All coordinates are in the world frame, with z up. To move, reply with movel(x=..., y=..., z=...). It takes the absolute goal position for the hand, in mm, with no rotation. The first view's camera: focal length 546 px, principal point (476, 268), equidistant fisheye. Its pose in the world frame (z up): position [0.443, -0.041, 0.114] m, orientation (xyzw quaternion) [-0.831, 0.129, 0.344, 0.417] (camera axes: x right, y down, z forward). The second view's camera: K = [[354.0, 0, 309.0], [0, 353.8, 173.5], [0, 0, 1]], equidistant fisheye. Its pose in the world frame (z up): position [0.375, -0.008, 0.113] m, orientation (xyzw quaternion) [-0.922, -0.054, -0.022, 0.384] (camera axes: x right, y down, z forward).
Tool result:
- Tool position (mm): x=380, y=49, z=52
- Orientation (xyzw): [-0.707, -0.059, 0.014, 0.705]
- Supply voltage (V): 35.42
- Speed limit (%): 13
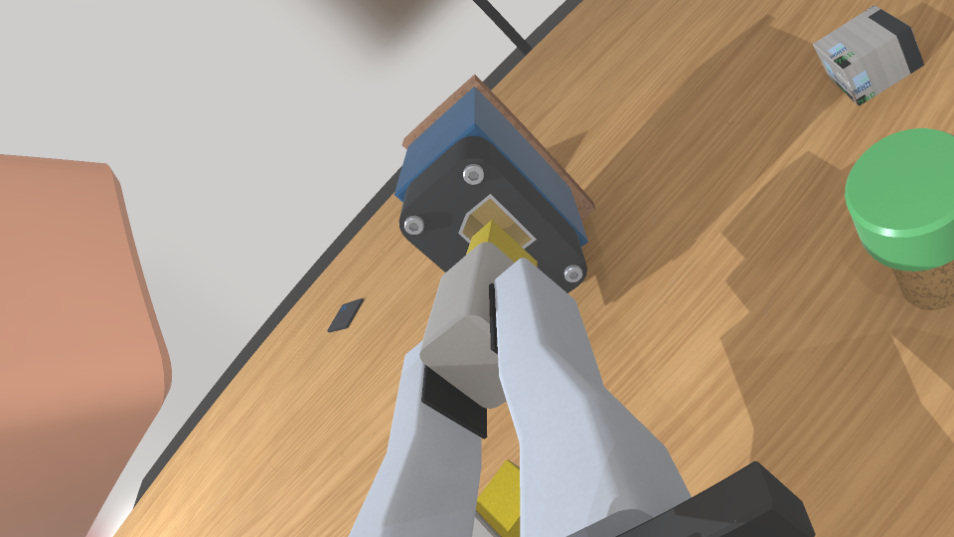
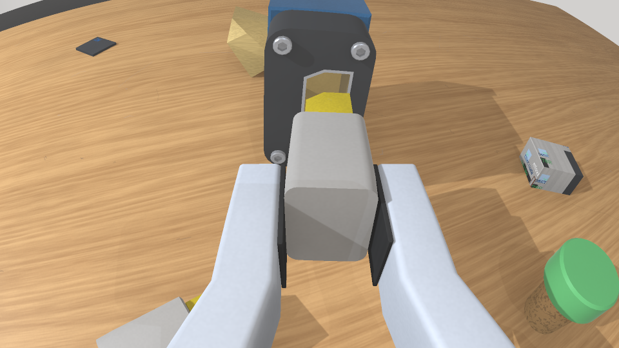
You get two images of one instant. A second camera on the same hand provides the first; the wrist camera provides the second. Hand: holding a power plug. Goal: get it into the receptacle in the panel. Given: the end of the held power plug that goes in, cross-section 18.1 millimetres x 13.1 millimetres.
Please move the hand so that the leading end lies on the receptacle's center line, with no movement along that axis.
movel(x=380, y=49, z=54)
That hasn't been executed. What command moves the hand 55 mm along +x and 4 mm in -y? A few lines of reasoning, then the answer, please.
Now at x=380, y=49, z=52
Move by x=55, y=-4, z=0
x: 380 + 55 = 435
y: 49 - 4 = 45
z: 52 + 0 = 52
Answer: movel(x=435, y=45, z=52)
